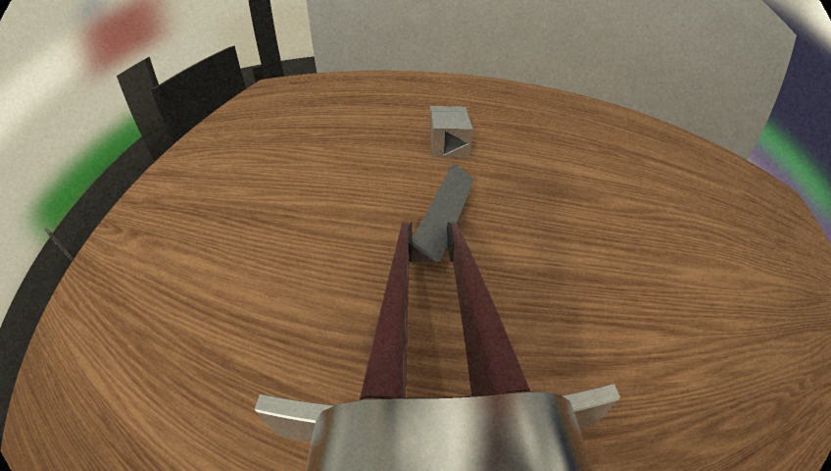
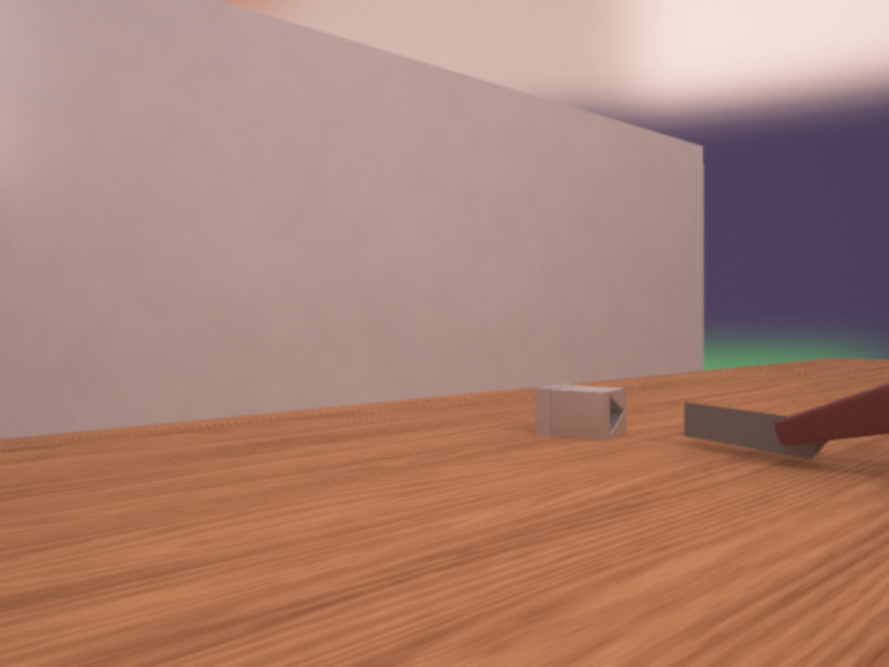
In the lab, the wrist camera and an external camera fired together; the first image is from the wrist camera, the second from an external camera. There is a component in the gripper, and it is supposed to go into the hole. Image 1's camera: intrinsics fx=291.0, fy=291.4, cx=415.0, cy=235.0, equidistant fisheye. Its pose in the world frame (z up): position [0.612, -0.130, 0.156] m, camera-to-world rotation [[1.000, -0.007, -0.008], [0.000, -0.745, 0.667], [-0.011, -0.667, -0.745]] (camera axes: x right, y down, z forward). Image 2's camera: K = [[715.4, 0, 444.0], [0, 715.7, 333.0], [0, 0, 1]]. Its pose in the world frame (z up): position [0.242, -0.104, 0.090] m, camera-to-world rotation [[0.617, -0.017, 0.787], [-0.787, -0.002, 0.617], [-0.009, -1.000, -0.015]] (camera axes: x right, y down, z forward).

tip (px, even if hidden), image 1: (459, 174)
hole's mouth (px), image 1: (452, 143)
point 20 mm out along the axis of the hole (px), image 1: (454, 156)
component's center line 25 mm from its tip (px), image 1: (449, 195)
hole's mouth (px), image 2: (615, 413)
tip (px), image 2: (689, 418)
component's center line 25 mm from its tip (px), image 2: (726, 424)
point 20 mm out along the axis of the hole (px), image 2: (647, 416)
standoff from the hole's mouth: 44.1 mm
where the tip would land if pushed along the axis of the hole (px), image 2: (615, 412)
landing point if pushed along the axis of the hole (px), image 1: (453, 142)
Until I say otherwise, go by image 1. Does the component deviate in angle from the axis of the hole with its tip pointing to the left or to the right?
right
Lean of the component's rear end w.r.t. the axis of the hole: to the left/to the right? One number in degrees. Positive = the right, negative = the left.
-22
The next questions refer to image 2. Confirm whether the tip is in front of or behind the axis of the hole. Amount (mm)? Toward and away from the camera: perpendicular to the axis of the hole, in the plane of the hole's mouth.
0.9 mm behind
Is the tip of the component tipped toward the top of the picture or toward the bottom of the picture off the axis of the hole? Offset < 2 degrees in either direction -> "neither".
up
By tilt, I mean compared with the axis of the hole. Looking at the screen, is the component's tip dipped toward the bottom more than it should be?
No
